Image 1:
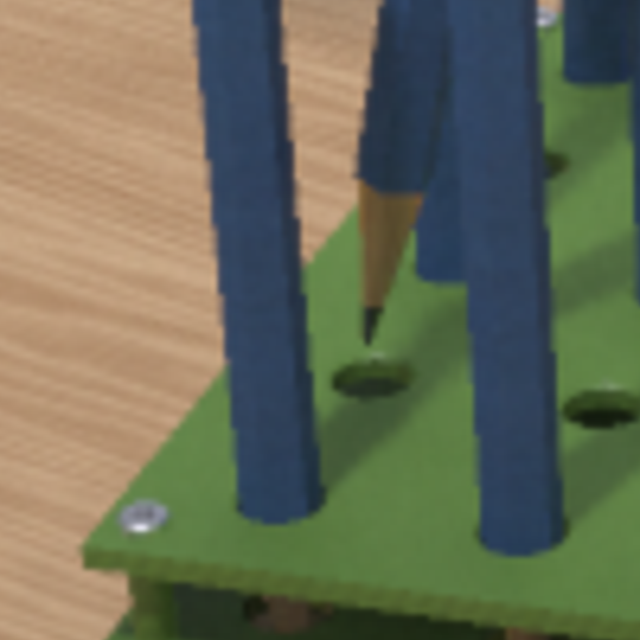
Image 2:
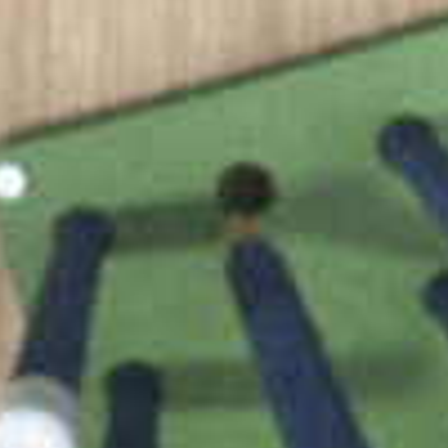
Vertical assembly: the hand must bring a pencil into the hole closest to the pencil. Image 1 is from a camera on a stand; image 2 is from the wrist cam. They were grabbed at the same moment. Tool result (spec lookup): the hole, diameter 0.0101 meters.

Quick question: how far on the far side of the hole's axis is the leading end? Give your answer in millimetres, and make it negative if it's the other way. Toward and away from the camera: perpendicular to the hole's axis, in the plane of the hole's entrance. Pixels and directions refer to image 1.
-3.1
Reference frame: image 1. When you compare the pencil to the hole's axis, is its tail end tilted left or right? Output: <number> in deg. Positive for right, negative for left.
11
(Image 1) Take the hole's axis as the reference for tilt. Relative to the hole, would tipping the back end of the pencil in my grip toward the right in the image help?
No
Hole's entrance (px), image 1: (371, 375)
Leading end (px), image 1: (367, 342)
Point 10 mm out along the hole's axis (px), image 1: (366, 305)
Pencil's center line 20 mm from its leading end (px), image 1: (389, 201)
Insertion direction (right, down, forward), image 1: [-0.02, 0.87, 0.49]
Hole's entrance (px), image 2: (245, 191)
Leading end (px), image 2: (232, 208)
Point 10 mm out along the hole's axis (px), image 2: (248, 202)
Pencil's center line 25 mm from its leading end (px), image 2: (255, 267)
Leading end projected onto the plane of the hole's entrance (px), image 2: (231, 200)
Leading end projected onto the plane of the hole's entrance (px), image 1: (370, 388)
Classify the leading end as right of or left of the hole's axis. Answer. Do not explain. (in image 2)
Left
